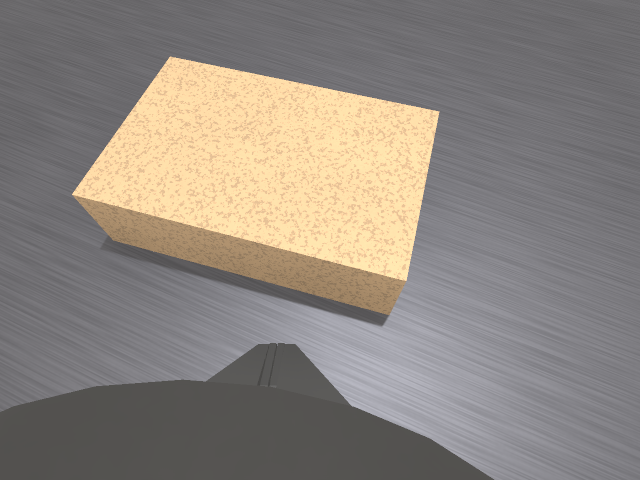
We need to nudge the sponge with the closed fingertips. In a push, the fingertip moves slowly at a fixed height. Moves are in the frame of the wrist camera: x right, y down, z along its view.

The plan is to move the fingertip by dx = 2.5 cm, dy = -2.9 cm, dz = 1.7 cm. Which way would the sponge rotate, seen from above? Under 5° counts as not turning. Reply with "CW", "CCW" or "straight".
CCW
